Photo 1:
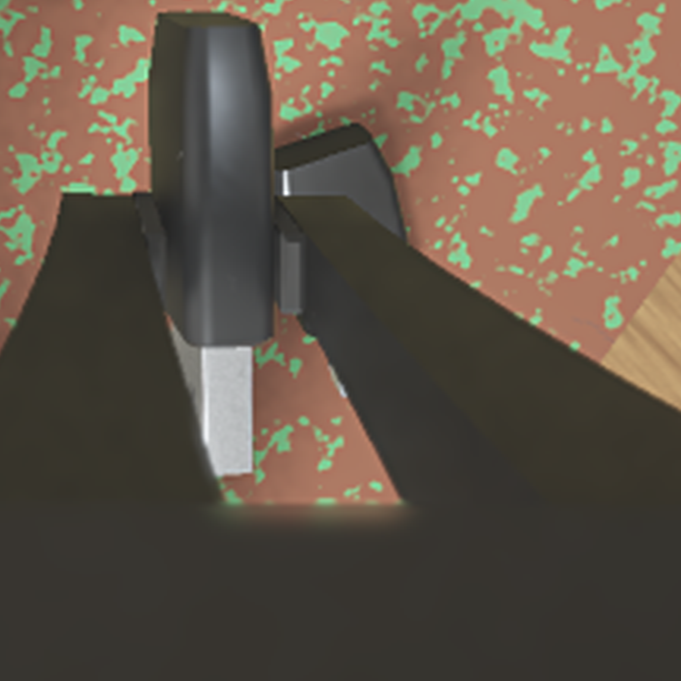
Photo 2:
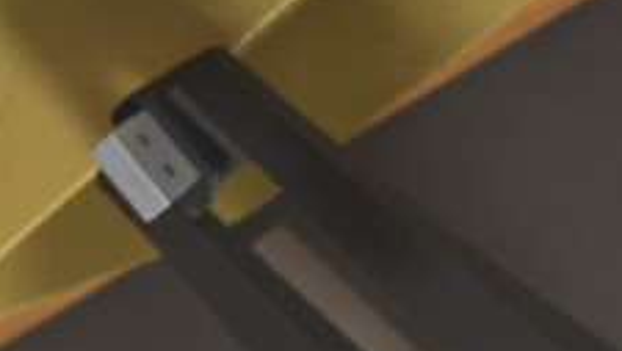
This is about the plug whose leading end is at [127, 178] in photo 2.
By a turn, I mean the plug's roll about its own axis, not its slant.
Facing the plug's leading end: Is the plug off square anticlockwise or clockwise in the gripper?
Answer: Clockwise
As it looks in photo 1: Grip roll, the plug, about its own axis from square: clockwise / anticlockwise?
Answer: Anticlockwise
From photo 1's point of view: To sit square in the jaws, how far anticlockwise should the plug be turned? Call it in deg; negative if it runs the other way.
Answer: -7
